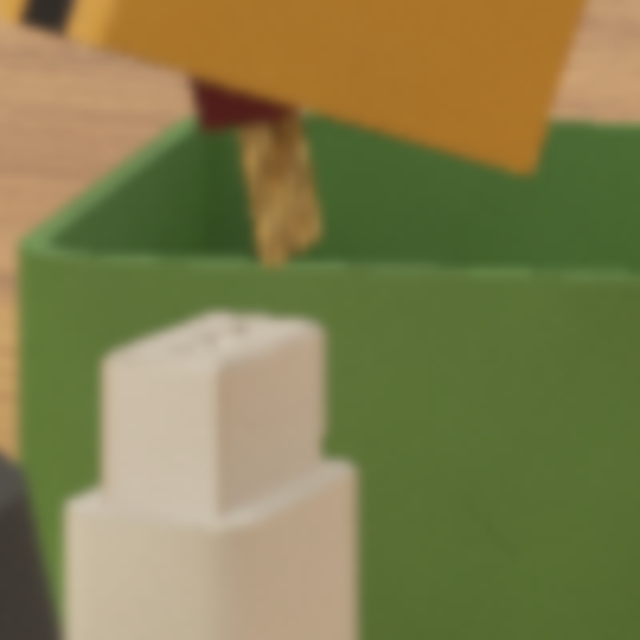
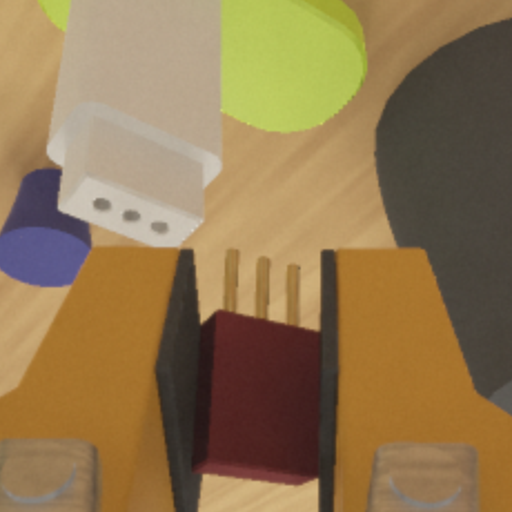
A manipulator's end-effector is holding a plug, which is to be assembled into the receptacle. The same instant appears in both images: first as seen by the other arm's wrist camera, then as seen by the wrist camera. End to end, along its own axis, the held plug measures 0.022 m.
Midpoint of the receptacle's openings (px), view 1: x=215, y=337
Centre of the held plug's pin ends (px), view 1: x=292, y=252
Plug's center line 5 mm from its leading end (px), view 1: x=276, y=159
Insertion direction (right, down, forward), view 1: [-0.02, 0.99, 0.17]
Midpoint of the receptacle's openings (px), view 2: x=131, y=217
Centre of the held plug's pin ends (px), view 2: x=263, y=259
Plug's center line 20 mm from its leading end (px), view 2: x=256, y=449
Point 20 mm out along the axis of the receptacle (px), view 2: x=118, y=378
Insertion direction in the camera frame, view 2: [-0.05, -0.81, 0.58]
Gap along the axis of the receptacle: 0.73 cm
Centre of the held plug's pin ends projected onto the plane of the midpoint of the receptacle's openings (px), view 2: x=261, y=205
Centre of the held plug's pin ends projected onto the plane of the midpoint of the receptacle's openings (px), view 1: x=291, y=386
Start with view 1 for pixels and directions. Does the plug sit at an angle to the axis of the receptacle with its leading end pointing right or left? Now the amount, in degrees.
Right, 10 deg
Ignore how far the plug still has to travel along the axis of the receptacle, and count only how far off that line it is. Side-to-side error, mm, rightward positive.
4.2 mm
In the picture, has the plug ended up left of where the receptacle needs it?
No
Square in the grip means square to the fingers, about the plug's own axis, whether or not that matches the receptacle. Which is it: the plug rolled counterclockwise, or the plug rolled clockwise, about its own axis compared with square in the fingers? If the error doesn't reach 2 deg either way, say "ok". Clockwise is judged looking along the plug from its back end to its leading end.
Clockwise
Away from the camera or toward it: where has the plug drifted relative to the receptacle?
Toward it
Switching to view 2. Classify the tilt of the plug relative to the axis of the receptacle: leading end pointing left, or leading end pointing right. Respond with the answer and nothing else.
Right
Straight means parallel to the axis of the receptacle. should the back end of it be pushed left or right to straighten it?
right
